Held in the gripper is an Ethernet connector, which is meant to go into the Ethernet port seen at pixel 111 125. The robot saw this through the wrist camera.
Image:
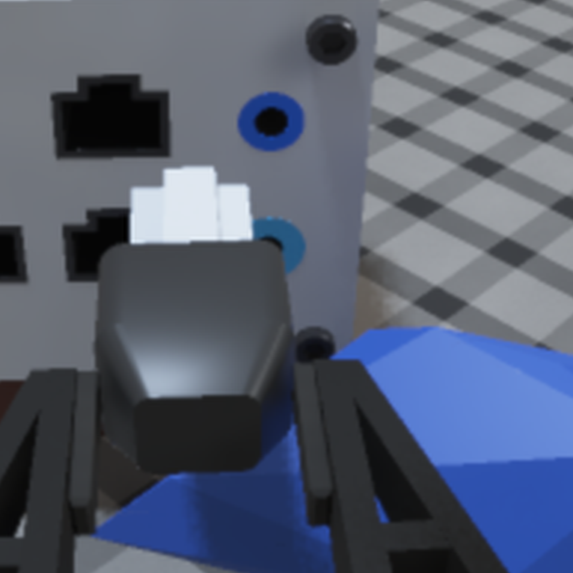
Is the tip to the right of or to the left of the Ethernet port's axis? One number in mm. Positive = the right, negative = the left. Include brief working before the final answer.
Tip at [190, 212], Ethernet port at [111, 125]
Gap along the axis ≈ 24.3 mm
Pushed straight in, it lands at [188, 102]
Its miss has a component of 75.7 px to the right
Scale that way ≈ 8.26 px/mm
Offset = 75.7 / 8.26 = 9.2 mm
=> +9.2
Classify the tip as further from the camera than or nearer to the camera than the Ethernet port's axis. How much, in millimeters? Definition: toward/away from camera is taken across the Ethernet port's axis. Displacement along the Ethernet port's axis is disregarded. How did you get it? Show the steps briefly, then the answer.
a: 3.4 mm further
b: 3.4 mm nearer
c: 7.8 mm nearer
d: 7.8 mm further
Tip at [190, 212], Ethernet port at [111, 125]
Gap along the axis ≈ 24.3 mm
Pushed straight in, it lands at [188, 102]
Its miss has a component of 24.6 px nearer to the camera
Scale that way ≈ 7.27 px/mm
Offset = 24.6 / 7.27 = 3.4 mm
=> b
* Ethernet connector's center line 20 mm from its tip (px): [194, 335]
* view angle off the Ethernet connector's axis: 33 deg
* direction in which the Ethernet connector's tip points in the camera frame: [-0.09, -0.61, 0.79]
